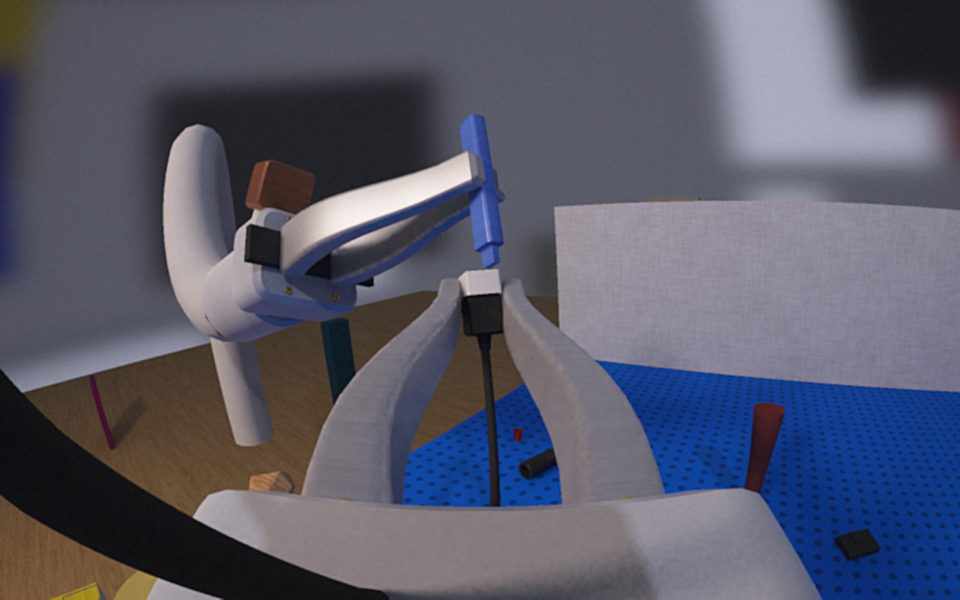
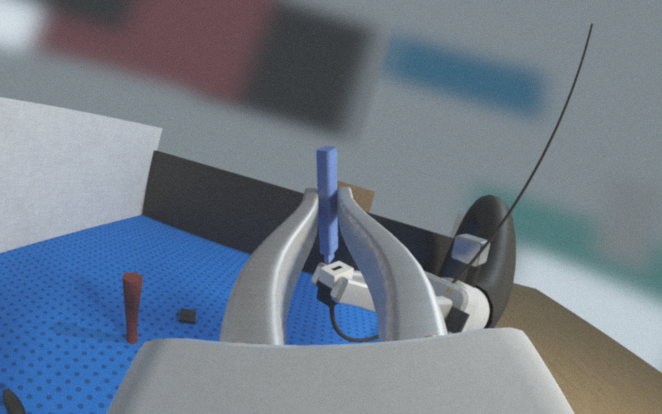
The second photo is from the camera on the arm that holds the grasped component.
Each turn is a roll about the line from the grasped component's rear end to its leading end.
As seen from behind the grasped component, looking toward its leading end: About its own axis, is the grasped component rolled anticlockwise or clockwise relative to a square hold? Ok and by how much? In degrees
clockwise, 25 degrees

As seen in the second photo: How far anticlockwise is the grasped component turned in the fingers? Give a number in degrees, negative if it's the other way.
-25

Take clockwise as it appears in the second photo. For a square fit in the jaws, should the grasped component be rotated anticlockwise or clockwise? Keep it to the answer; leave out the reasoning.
anticlockwise
